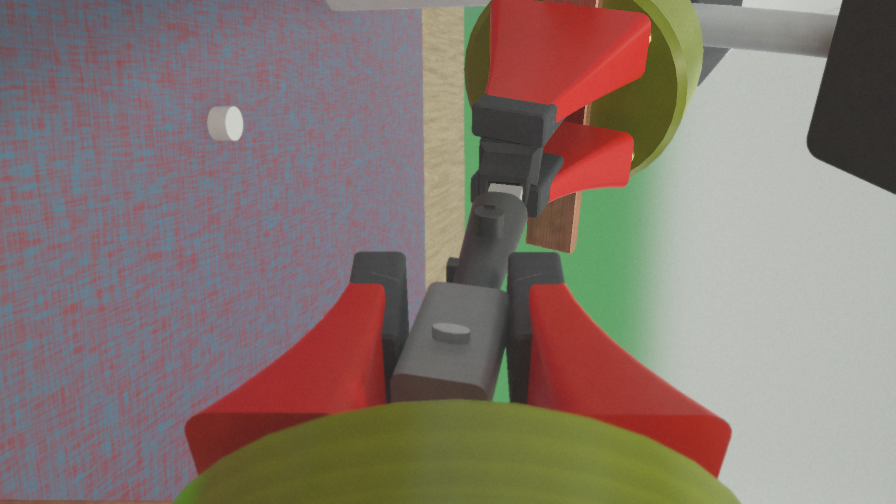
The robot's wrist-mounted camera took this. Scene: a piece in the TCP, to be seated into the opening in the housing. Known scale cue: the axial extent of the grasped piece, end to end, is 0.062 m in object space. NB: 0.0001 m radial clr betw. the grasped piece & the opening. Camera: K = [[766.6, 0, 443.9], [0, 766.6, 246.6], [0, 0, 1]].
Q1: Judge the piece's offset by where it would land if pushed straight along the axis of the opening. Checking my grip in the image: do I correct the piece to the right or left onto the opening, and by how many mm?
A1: Left, 1 mm
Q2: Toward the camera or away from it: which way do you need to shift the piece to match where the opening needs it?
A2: Away
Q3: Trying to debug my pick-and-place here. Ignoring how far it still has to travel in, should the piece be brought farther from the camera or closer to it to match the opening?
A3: Farther
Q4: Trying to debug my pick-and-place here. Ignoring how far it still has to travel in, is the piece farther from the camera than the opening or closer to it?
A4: Closer
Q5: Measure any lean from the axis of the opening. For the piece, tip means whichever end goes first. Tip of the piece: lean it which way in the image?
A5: Left
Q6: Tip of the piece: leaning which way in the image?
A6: Right
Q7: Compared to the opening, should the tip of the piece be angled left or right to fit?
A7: Left.
